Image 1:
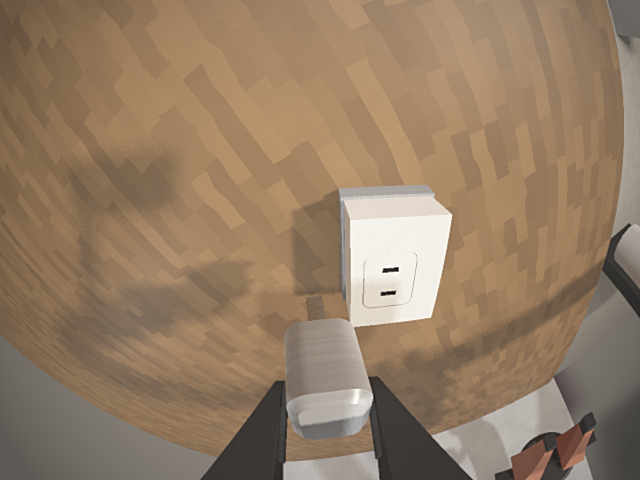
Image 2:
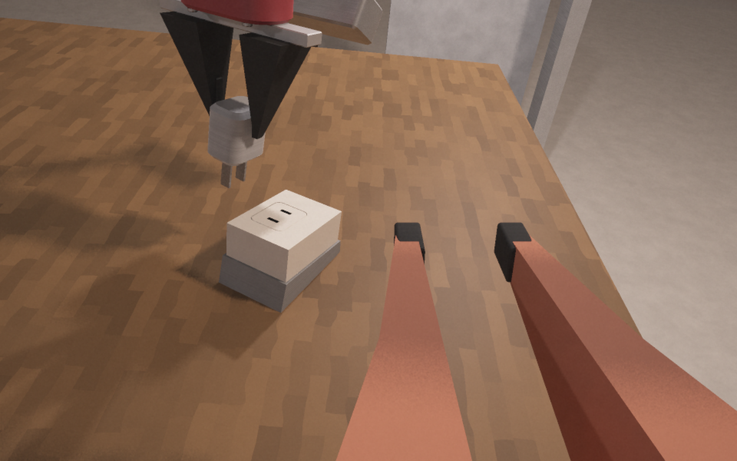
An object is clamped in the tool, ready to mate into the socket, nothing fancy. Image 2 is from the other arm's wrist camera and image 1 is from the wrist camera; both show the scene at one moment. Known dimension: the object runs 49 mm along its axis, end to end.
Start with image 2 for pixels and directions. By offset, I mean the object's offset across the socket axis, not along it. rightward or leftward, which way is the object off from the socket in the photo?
leftward
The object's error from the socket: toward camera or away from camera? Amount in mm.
Away from camera, 18 mm.
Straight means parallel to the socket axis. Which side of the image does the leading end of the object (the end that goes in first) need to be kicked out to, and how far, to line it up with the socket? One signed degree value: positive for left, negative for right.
-4°
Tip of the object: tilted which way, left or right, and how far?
4° to the left
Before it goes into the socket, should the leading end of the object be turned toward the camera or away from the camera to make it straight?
toward
